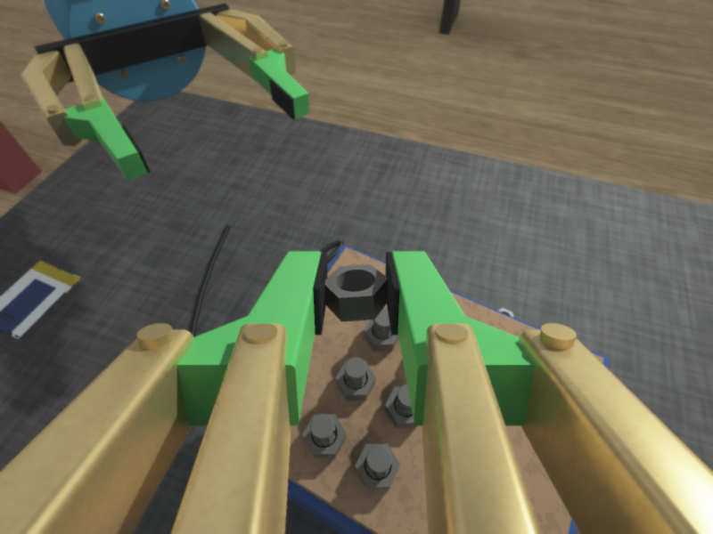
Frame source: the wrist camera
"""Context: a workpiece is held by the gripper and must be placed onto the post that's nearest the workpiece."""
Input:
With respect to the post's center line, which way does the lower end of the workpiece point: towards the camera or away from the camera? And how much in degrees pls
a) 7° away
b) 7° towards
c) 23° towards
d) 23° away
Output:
c
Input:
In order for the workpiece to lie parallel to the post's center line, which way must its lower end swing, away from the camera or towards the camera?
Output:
away
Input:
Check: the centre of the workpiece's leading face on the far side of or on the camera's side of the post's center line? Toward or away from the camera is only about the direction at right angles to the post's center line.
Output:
camera's side
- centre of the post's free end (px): x=355, y=367
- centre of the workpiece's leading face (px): x=357, y=304
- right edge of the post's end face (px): x=366, y=367
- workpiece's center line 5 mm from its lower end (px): x=355, y=286
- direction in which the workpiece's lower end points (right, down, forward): [0.07, 0.85, 0.53]
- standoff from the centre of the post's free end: 53 mm
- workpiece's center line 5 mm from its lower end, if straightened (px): x=357, y=292
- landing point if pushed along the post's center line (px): x=357, y=382
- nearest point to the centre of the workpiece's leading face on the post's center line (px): x=355, y=285
